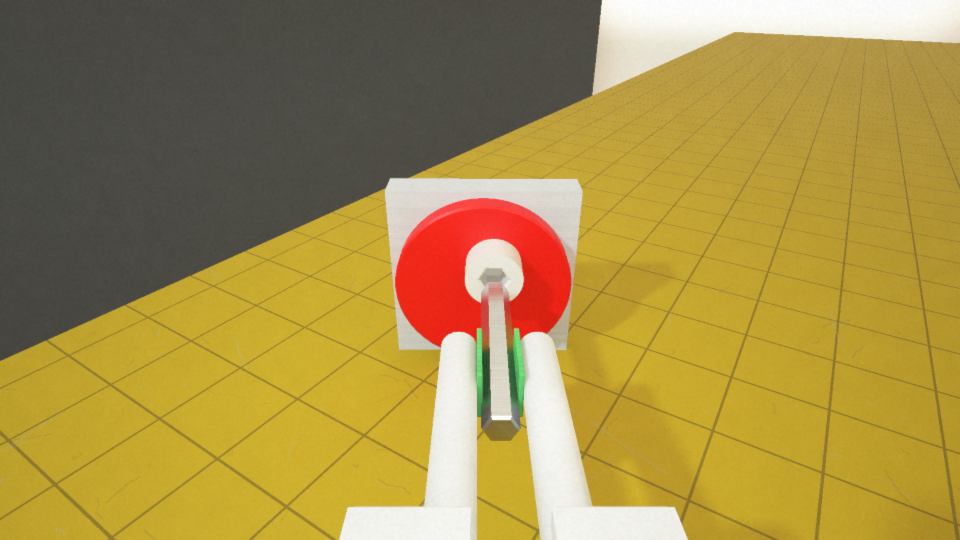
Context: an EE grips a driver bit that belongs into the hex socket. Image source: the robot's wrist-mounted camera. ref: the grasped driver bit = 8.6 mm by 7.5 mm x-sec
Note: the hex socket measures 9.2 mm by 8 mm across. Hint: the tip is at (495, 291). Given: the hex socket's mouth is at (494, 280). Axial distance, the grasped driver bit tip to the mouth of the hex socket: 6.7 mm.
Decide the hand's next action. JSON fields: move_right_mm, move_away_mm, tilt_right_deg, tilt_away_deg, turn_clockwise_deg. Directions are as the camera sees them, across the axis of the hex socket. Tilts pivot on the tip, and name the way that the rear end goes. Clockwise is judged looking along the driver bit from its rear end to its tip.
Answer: {"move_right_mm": -0.1, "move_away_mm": 0.0, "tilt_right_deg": 0, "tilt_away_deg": 0, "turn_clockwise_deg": 0}
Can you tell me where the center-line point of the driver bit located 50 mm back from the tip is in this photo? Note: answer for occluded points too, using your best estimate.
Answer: (500, 404)
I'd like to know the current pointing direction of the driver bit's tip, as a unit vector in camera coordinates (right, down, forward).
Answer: [0.01, -0.50, 0.87]
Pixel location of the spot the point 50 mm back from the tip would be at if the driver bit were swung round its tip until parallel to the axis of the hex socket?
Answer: (499, 405)
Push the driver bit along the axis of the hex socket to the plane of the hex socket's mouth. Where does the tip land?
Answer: (494, 280)
